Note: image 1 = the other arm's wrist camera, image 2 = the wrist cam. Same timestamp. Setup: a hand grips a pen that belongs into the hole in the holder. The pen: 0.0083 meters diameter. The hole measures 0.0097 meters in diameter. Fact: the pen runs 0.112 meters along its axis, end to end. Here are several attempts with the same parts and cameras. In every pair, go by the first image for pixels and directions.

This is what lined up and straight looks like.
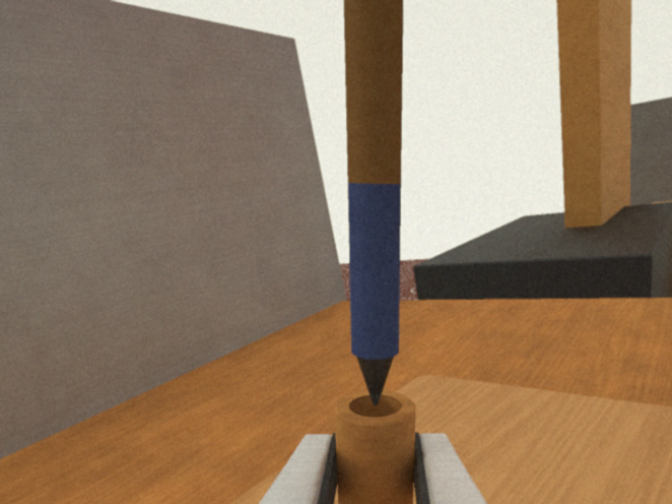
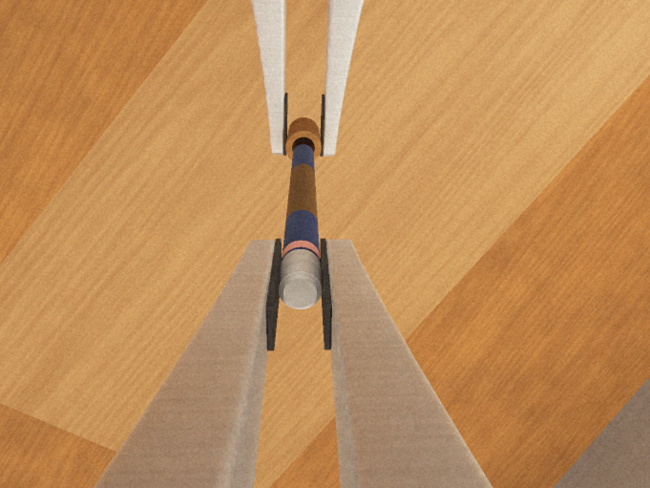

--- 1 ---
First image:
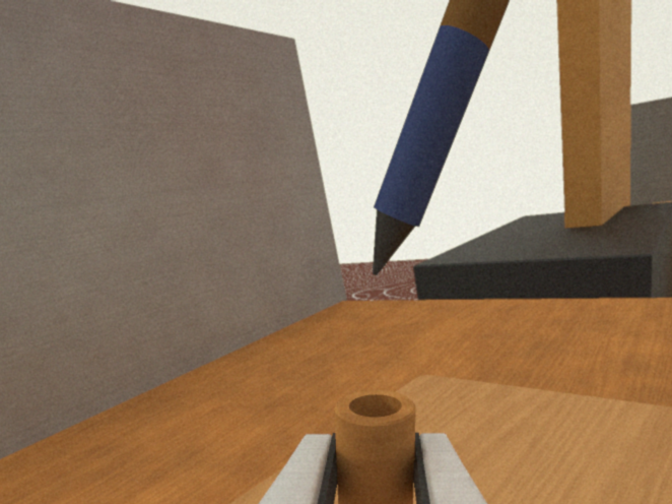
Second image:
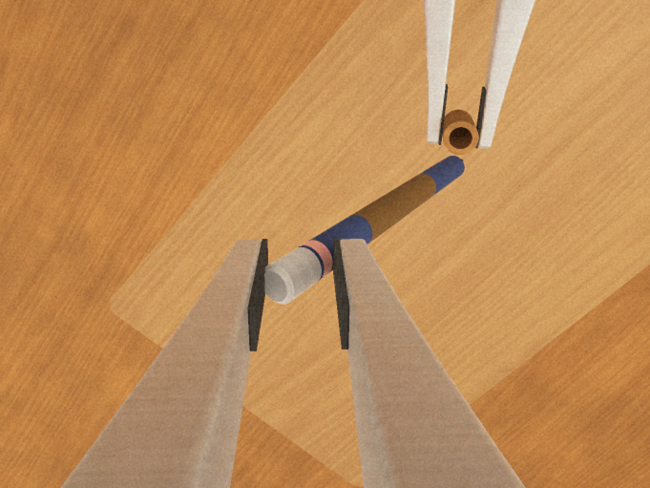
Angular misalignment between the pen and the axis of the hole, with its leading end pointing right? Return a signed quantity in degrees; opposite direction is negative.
-21
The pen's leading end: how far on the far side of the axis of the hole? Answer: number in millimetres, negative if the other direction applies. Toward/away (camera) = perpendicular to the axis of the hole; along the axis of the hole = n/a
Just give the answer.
3.6
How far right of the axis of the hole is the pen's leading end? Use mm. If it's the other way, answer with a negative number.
-0.1
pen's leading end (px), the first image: (374, 274)
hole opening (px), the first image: (375, 405)
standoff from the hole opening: 23.2 mm
